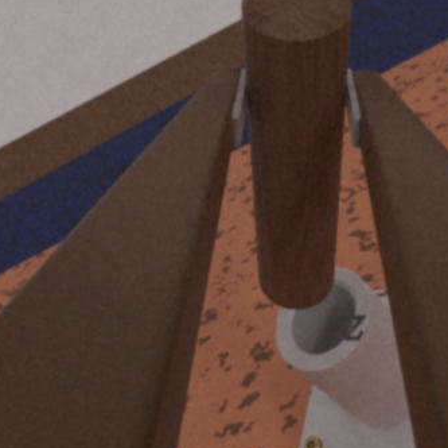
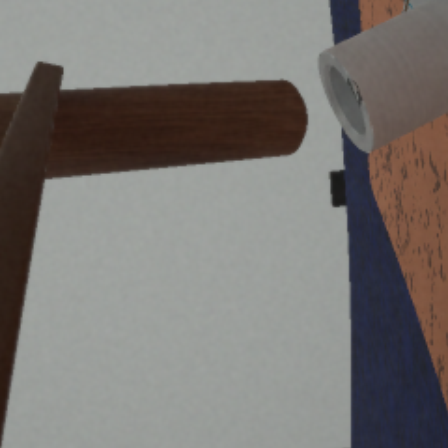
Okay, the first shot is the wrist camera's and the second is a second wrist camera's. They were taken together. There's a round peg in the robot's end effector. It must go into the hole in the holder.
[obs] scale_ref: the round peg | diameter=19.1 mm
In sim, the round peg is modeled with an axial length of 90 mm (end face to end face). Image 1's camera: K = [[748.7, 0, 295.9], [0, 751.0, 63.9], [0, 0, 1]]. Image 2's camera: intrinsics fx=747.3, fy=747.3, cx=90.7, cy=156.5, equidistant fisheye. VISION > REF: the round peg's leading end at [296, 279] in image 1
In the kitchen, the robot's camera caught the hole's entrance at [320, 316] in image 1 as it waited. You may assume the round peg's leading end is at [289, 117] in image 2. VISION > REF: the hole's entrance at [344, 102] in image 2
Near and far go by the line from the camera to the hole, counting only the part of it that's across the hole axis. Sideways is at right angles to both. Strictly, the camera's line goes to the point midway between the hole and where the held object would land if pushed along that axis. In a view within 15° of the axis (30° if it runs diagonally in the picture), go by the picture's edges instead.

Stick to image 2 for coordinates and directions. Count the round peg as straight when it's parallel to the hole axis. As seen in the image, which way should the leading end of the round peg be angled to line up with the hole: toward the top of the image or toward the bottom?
top

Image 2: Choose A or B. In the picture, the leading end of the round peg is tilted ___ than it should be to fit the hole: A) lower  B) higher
A

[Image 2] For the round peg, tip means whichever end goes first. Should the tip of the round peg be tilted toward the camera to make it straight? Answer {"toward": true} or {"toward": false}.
{"toward": true}

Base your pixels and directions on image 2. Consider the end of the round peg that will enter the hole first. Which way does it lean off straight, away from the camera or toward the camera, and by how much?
Away from the camera, 26°
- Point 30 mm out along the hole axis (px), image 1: [258, 258]
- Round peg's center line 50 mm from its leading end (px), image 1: [296, 148]
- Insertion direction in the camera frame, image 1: [0.51, 0.65, 0.56]
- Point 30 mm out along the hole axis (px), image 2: [240, 153]
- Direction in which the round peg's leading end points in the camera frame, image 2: [0.93, -0.08, 0.35]
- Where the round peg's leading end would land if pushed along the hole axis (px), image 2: [339, 93]
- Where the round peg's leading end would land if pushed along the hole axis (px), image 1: [324, 306]
